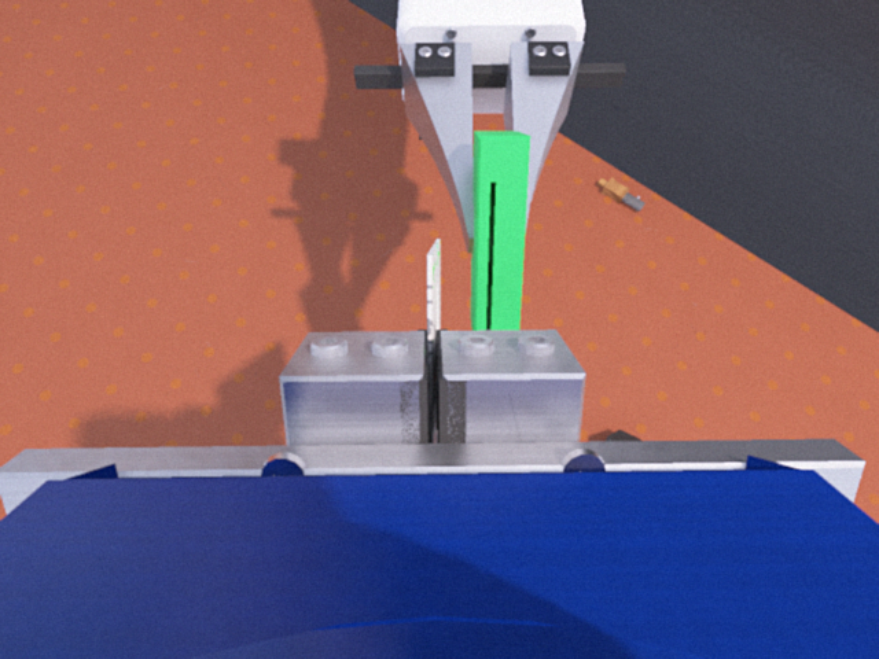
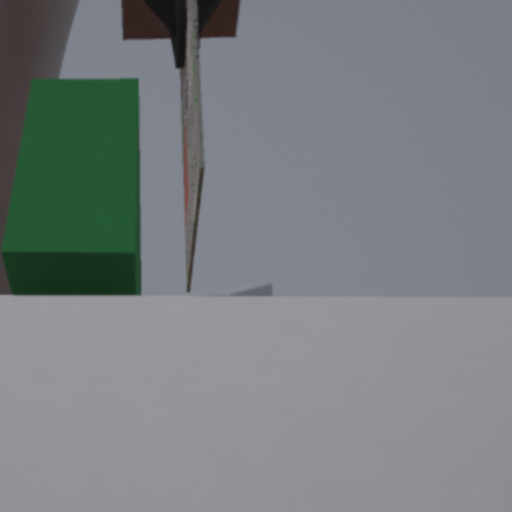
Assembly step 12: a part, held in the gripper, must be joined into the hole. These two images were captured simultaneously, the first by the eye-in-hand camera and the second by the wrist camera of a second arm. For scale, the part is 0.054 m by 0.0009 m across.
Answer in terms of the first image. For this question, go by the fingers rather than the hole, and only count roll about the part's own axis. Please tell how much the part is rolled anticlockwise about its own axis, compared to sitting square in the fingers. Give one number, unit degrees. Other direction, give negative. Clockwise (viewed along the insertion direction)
-0.3
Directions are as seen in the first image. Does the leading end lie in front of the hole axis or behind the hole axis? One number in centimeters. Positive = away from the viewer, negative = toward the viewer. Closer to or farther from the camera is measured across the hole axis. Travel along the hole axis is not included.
1.32
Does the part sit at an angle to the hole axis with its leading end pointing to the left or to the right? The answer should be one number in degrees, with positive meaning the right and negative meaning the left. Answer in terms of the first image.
-1.4
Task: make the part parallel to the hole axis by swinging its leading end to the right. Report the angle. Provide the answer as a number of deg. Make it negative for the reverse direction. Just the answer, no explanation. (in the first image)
1.4
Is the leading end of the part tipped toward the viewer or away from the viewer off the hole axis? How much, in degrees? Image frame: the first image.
11.2° away
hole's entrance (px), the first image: (490, 264)
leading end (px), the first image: (438, 322)
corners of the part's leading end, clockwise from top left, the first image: (437, 243), (440, 243), (440, 397), (437, 397)
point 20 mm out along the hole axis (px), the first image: (494, 281)
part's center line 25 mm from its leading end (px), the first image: (437, 339)
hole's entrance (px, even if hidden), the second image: (115, 254)
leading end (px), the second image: (194, 239)
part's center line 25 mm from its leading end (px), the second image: (191, 155)
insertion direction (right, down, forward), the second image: [-0.01, 0.80, -0.59]
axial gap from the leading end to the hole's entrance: 1.81 cm
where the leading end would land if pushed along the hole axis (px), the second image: (197, 299)
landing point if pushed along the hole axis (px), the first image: (440, 303)
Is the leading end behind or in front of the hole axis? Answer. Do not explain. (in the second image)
behind
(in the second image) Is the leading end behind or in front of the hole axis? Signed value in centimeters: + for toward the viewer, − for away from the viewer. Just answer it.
-1.49
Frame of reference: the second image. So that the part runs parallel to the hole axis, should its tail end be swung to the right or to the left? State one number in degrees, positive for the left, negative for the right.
-0.3
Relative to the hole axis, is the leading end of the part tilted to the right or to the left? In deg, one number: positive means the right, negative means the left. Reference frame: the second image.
0.3
